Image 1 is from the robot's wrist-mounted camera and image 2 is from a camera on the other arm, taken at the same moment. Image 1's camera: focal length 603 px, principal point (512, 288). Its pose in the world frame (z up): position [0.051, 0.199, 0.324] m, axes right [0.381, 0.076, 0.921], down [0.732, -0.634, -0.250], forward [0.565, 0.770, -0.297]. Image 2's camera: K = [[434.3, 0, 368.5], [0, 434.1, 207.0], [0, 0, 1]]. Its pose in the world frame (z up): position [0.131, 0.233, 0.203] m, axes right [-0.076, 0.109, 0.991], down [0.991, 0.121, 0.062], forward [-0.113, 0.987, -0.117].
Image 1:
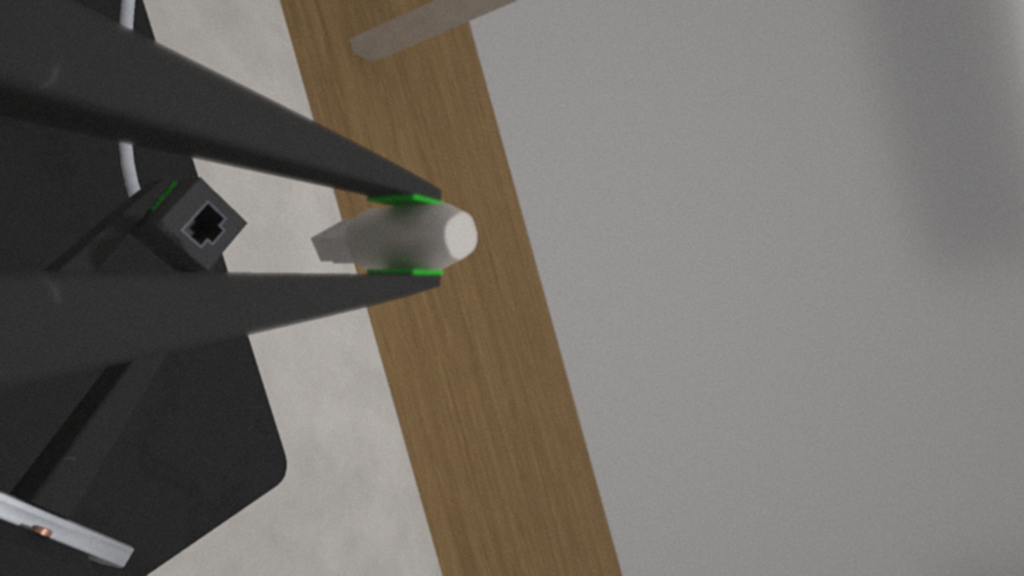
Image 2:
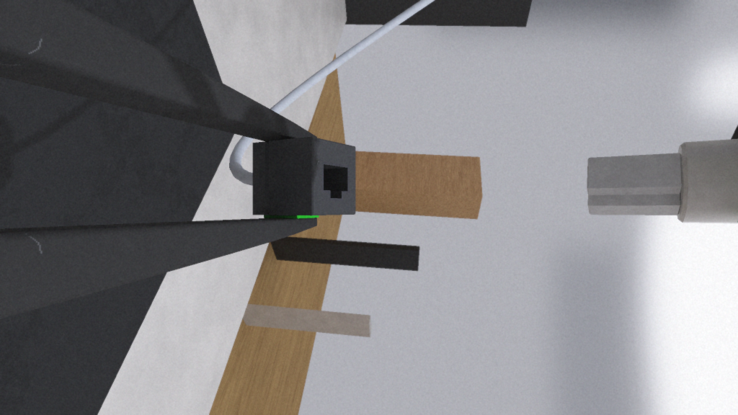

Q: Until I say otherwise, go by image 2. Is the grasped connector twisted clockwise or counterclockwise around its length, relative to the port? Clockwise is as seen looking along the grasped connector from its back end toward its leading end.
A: clockwise
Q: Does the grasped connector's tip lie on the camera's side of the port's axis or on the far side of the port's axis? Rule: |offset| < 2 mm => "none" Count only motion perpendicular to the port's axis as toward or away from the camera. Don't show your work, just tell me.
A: camera's side
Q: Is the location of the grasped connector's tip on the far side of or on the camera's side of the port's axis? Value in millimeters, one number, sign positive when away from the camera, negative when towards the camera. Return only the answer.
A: -5.7
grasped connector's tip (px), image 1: (331, 240)
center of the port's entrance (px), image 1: (204, 224)
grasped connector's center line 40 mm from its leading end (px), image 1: (444, 236)
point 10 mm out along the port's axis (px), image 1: (220, 223)
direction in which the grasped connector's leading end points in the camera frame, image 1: [-0.81, -0.02, 0.59]
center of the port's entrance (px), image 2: (336, 178)
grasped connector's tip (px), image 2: (589, 185)
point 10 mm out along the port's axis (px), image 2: (365, 177)
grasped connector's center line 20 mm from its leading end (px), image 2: (712, 182)
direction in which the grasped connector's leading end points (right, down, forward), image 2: [-0.86, 0.00, 0.51]
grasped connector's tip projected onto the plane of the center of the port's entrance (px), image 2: (325, 191)
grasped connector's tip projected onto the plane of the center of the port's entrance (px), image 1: (203, 244)
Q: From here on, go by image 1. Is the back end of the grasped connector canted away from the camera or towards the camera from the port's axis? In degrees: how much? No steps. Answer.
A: 0°
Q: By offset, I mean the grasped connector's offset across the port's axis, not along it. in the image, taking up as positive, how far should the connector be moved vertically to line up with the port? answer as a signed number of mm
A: +6.6 mm
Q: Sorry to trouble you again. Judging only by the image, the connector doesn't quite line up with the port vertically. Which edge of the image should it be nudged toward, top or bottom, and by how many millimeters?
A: Top, 6.6 mm
